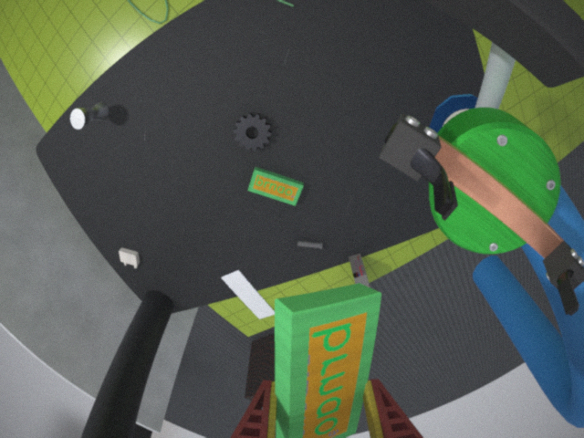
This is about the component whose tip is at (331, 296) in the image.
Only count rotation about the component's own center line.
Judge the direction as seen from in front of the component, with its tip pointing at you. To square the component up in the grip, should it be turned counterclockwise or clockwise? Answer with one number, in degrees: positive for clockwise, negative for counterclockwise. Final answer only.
27
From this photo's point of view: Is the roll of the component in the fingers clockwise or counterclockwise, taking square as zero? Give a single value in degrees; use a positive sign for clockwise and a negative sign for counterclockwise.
-27
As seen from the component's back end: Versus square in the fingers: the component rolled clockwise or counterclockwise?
clockwise
